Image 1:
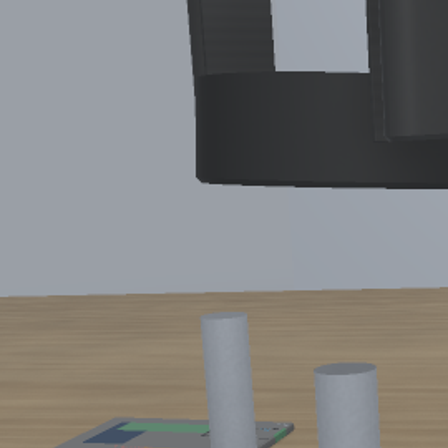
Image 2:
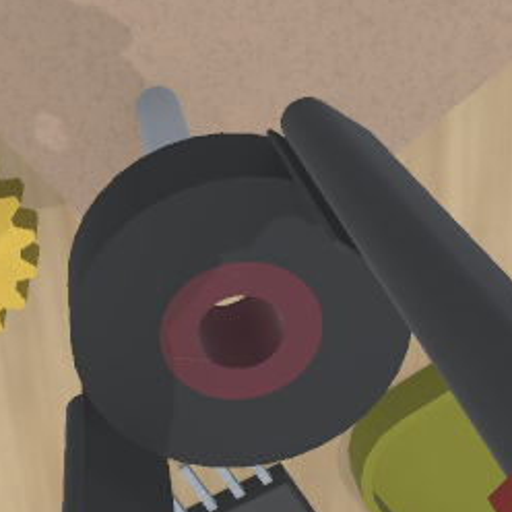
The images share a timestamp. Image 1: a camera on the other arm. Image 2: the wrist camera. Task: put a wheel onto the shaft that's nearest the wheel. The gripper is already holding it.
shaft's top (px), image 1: (345, 368)
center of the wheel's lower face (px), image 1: (332, 184)
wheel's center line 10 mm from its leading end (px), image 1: (334, 113)
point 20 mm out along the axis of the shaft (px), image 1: (337, 231)
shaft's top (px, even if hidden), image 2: (182, 205)
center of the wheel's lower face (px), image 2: (219, 272)
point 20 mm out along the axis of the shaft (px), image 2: (196, 259)
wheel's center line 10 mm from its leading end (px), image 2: (233, 313)
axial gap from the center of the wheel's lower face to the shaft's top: 27 mm
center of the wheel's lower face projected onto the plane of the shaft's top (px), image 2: (197, 198)
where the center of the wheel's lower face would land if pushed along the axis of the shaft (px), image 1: (343, 365)

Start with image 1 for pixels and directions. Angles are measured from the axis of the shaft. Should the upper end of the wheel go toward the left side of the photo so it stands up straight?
Yes

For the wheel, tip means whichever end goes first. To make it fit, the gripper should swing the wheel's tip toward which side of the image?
Right

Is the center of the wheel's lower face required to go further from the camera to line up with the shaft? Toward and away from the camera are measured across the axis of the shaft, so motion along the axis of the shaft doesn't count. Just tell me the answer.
no

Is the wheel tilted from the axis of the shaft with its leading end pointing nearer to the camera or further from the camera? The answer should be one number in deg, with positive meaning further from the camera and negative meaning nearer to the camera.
-1

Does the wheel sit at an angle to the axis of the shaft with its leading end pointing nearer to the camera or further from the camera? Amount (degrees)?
1° nearer
